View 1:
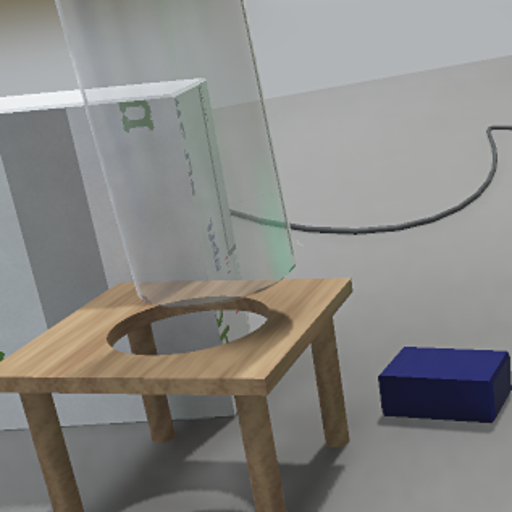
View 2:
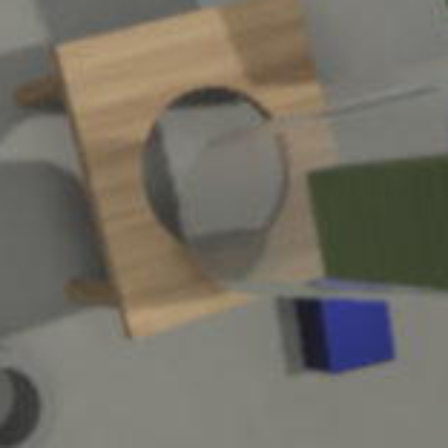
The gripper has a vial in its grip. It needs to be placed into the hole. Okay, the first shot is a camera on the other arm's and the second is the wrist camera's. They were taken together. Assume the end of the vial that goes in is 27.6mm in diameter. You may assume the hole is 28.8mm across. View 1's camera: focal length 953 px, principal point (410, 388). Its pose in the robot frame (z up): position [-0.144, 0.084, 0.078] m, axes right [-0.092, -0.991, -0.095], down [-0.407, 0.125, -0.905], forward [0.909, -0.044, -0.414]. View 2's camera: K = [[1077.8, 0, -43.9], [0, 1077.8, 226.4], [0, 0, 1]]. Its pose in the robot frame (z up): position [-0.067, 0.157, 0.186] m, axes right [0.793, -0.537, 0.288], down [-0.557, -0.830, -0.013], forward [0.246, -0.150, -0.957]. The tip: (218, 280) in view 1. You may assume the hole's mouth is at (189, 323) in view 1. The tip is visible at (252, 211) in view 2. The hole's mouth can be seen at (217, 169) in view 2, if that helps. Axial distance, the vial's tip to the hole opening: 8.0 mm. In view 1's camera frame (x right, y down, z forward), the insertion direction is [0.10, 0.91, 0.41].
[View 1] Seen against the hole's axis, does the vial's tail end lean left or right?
left

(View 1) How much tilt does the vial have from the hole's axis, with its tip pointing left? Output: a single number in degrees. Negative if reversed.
-3

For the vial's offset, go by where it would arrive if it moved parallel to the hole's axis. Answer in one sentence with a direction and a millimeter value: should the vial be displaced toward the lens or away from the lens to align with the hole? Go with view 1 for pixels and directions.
It should be displaced 3.8 mm away from the lens.

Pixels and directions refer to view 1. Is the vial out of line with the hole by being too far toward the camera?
Yes

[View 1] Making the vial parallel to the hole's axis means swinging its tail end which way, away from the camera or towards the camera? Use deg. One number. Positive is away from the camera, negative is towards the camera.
1

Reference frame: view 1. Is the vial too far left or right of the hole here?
right

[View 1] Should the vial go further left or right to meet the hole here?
left
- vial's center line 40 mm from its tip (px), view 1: (160, 36)
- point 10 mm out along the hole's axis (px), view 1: (178, 269)
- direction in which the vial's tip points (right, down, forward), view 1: [0.14, 0.89, 0.43]
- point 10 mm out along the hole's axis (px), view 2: (249, 165)
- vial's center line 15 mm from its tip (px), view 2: (303, 205)
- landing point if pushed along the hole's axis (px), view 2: (226, 212)
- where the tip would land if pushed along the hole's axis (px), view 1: (227, 324)

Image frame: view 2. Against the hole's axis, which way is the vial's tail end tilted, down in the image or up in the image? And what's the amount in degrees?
up, 2°

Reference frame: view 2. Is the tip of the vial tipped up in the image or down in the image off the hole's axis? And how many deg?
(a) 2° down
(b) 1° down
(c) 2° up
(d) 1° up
a
